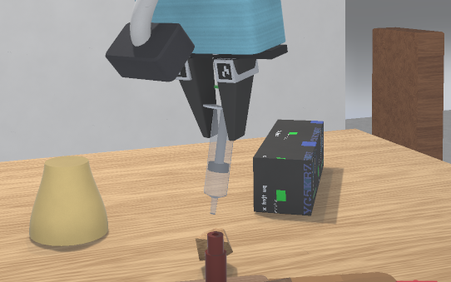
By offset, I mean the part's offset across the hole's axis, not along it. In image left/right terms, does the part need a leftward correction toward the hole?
No
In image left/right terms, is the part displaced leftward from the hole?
Yes
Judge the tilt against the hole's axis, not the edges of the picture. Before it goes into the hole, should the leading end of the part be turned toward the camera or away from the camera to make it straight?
away
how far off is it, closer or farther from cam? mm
farther, 12.4 mm
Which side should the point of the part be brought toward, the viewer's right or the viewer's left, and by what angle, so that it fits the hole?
The viewer's right, 8°
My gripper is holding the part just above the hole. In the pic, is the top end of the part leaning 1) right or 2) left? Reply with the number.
1
